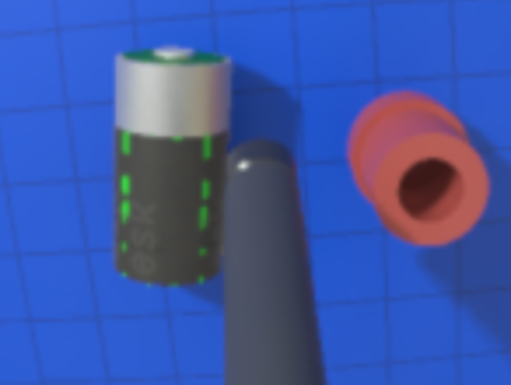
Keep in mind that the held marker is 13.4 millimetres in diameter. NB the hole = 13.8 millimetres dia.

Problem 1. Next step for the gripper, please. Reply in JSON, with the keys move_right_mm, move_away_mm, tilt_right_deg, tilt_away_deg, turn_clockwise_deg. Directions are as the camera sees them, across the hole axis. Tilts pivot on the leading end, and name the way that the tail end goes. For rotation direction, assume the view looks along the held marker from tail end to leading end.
{"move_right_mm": 30.3, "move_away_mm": 17.9, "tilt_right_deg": 2, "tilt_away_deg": -16, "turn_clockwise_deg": 0}

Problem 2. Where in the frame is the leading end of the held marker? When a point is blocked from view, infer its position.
(260, 167)

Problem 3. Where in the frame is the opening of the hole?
(431, 190)

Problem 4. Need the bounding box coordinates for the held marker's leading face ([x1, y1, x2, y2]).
[230, 140, 291, 193]

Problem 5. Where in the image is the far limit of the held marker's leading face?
(270, 192)

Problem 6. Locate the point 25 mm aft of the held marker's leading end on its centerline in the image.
(266, 246)

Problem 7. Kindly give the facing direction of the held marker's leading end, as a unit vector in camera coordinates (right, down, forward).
[-0.05, -0.49, 0.87]

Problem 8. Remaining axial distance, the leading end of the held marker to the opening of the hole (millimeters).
11.2 mm

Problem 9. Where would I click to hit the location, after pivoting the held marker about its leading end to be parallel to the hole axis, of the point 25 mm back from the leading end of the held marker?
(257, 209)

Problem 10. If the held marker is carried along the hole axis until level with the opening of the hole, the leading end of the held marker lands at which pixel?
(261, 152)

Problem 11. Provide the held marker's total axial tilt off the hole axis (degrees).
16
